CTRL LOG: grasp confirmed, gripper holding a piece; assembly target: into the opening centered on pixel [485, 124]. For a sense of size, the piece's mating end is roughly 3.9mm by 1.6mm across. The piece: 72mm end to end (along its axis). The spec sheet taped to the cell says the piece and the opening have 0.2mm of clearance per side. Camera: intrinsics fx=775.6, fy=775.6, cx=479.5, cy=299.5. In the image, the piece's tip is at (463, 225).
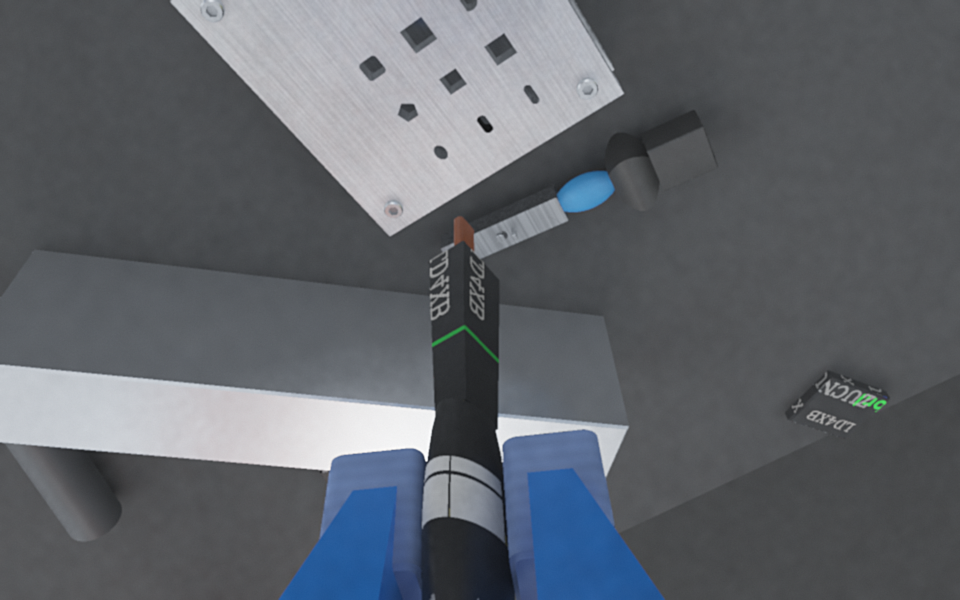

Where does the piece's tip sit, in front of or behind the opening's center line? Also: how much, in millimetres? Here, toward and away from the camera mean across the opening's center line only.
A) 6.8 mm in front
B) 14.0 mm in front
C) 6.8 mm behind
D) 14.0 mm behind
A
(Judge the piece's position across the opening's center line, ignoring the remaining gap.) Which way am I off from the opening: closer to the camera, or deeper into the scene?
Closer to the camera.
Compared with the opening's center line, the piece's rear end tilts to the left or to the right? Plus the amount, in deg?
0°
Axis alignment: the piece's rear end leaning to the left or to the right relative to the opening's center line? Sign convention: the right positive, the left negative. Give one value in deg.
0
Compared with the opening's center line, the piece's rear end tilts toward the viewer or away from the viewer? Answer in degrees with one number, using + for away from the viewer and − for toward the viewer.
0
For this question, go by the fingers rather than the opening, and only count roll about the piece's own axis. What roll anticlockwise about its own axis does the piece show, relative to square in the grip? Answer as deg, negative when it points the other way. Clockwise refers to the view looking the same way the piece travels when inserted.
29
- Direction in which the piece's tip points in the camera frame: [-0.02, -0.63, 0.78]
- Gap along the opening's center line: 47.1 mm
